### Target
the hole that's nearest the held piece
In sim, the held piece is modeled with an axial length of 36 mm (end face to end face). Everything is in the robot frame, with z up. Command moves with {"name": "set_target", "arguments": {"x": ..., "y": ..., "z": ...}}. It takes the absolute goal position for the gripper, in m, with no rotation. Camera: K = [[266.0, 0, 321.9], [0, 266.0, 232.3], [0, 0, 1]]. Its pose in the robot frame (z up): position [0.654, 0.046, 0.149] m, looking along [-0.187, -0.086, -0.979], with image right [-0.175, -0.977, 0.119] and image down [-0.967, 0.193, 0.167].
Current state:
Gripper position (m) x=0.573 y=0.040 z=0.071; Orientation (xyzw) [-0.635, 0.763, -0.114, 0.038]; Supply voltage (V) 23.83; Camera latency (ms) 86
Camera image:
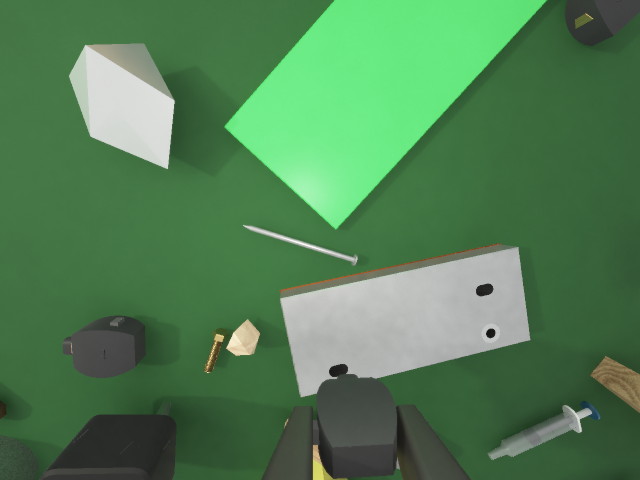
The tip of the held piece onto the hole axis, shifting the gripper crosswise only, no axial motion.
{"name": "set_target", "arguments": {"x": 0.557, "y": 0.041, "z": 0.073}}
